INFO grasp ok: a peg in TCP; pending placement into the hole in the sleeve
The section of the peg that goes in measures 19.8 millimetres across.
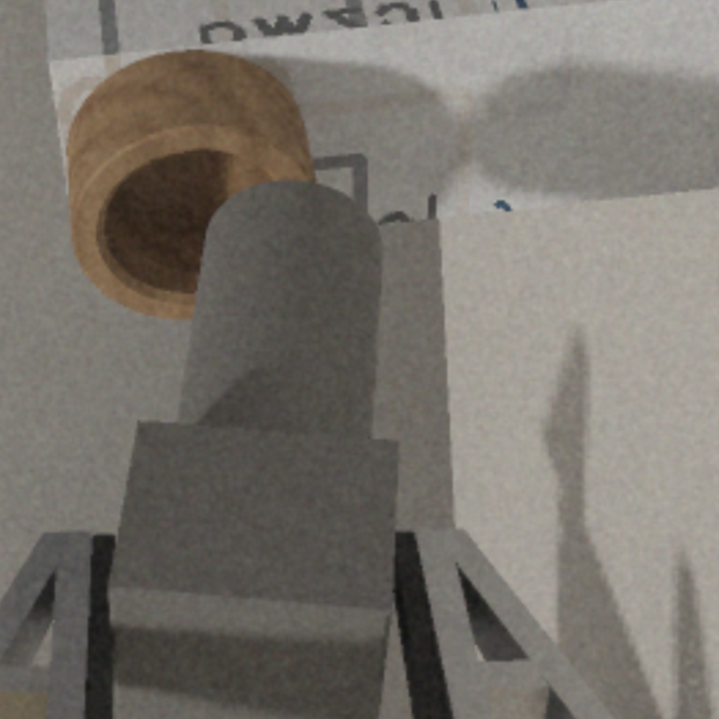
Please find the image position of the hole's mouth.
(197, 229)

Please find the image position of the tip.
(293, 249)

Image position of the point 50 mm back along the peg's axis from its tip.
(254, 606)

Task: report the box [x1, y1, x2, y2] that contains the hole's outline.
[104, 155, 288, 298]

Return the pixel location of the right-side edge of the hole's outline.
(288, 214)

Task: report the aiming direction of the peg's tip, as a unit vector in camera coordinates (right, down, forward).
[0.12, -0.72, 0.69]

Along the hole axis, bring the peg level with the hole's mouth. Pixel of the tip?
(280, 182)

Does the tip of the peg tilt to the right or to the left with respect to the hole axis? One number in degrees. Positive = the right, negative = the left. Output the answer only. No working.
11

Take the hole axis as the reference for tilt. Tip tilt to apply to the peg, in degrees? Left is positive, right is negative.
+11°

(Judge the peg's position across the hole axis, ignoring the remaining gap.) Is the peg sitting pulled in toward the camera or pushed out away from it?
Pulled in toward the camera, 4.8 mm.

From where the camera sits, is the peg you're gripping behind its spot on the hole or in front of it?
In front
